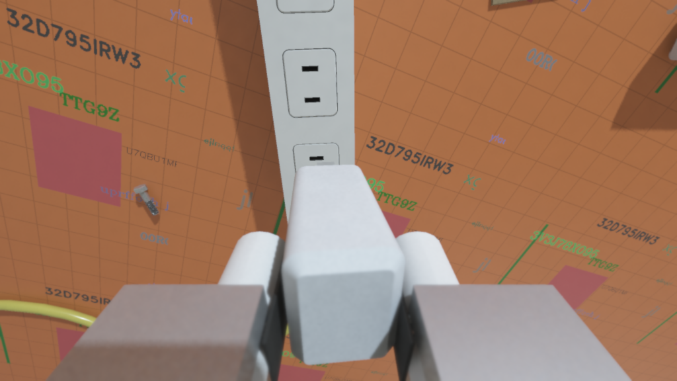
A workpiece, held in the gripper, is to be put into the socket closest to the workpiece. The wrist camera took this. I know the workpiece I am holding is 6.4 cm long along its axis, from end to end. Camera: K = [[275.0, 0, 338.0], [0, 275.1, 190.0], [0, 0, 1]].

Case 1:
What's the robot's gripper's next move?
Swing the workpiece's back end 2.5° to the left and 2.9° further from the camera, pivoting on its tip. Move the workpiece 3.7 mm to the left and 9.9 mm further from the camera. Then guide it straight in.
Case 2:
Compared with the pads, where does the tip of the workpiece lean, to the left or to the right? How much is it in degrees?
5.4° left
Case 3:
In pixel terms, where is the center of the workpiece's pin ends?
[325, 179]
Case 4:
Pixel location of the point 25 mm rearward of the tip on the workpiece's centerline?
[330, 210]
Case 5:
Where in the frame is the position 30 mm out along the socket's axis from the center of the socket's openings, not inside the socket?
[316, 199]
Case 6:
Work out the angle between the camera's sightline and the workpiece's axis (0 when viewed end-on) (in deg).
22.0
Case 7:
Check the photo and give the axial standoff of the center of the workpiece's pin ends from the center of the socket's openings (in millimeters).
32.6
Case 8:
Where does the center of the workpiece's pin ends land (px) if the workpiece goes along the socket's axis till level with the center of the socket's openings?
[325, 151]
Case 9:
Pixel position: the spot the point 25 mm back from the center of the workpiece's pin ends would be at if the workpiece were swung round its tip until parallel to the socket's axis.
[326, 214]
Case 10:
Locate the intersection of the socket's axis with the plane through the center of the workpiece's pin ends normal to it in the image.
[315, 202]
